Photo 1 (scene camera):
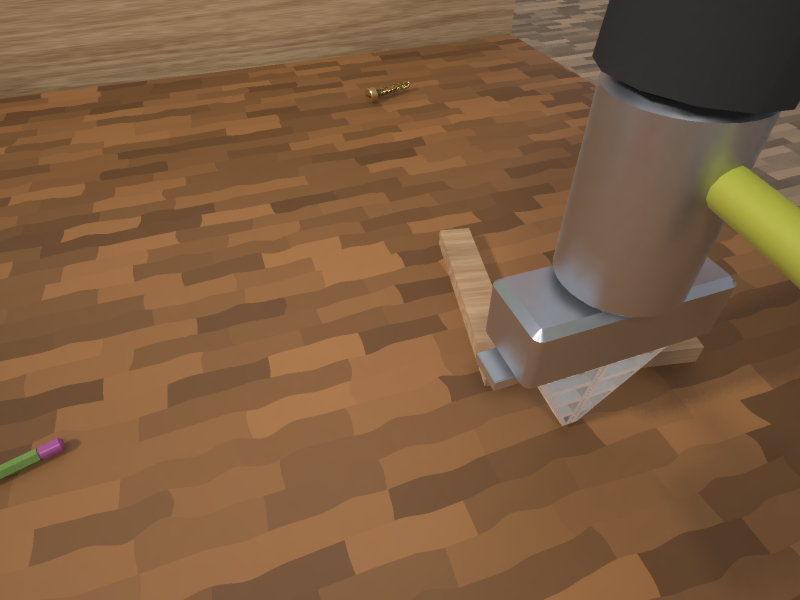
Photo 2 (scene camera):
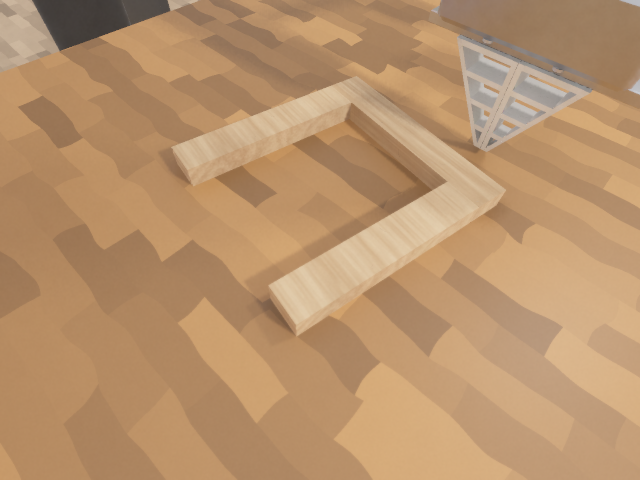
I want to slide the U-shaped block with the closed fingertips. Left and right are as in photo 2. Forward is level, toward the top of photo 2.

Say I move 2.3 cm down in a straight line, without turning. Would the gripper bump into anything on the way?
Yes
